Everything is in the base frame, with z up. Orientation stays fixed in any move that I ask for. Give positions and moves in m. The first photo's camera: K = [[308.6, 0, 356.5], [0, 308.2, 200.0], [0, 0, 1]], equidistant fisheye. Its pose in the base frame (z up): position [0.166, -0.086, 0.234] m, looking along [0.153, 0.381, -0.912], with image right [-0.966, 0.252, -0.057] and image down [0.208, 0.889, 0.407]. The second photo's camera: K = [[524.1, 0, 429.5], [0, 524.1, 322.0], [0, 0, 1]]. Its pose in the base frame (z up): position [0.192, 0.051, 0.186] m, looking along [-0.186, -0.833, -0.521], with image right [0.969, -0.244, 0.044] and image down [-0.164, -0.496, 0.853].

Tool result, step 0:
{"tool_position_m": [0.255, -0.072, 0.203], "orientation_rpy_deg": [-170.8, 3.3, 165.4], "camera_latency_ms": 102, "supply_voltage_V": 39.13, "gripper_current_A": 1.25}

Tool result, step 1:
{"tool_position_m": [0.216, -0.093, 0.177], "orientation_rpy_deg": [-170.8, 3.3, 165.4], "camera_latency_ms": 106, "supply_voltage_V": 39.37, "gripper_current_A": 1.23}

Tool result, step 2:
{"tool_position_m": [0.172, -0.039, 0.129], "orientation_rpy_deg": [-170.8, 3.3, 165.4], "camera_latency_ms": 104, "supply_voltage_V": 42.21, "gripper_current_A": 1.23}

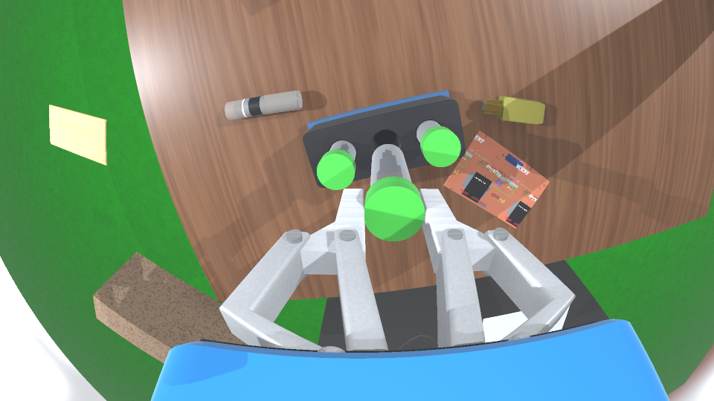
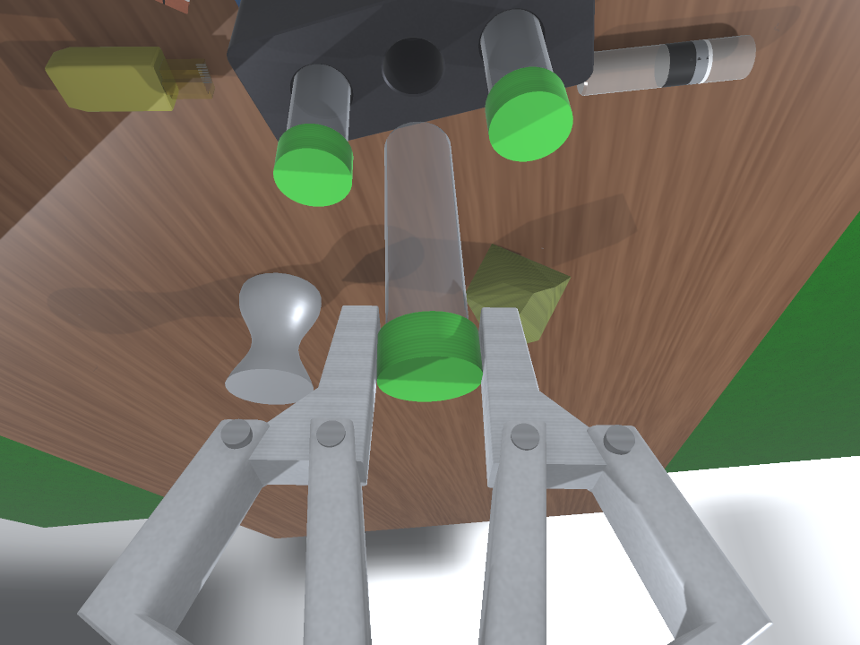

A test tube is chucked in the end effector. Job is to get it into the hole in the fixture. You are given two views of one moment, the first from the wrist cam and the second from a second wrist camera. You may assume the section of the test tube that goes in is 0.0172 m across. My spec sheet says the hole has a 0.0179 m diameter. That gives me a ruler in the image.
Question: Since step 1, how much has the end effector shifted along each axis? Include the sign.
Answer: [-0.044, 0.054, -0.048]
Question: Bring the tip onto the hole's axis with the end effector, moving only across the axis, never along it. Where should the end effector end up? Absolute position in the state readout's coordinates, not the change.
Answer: [0.172, -0.039, 0.129]
